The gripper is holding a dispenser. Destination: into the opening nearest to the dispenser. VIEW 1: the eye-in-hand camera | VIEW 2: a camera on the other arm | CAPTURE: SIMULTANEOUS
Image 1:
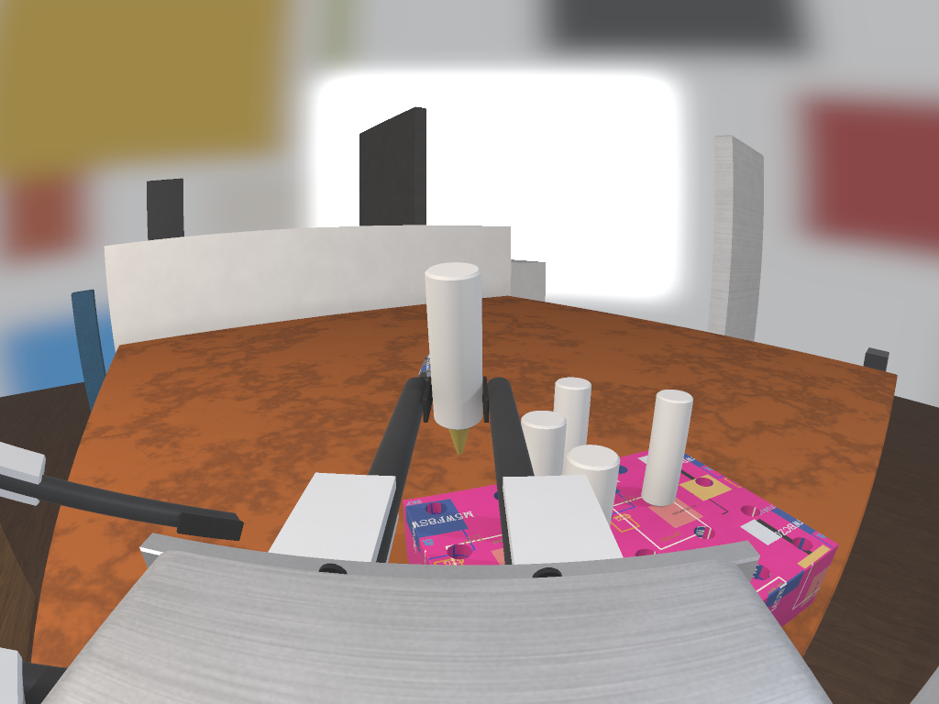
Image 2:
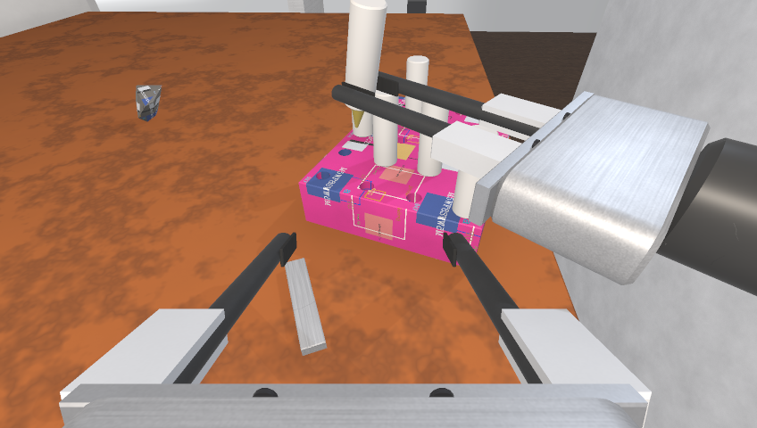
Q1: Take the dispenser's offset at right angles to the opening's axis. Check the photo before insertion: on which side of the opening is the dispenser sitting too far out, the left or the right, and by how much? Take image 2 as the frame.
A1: The left, 5.2 mm

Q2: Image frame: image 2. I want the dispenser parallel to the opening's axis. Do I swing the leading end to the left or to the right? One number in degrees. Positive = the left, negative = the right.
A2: -7.6

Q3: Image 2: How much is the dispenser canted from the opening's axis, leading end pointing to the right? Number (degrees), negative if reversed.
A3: -7.6

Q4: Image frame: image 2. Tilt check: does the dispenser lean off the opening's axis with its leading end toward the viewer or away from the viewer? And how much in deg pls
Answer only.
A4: Away, 9.7 degrees

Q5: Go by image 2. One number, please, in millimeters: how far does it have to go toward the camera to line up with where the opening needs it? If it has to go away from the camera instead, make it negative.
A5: +6.0 mm

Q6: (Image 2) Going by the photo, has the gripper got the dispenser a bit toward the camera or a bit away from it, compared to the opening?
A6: A bit away from the camera, 6.0 mm.
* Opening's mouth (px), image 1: (459, 551)
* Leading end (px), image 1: (459, 453)
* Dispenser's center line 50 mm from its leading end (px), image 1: (455, 349)
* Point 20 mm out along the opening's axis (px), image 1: (459, 517)
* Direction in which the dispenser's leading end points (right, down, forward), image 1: [0.02, 0.89, 0.45]
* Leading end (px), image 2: (356, 126)
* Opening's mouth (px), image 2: (366, 186)
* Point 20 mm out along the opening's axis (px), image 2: (365, 164)
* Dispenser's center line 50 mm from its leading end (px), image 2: (363, 58)
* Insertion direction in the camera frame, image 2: [0.01, 0.75, 0.66]
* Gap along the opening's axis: 48.5 mm
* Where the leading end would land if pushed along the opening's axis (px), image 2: (359, 182)
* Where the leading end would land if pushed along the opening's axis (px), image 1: (460, 541)

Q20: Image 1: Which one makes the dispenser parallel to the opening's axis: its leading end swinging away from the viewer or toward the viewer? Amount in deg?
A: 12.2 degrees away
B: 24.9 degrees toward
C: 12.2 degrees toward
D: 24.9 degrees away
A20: C

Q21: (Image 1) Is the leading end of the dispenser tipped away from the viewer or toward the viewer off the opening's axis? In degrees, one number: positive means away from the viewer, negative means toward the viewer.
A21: +12.2
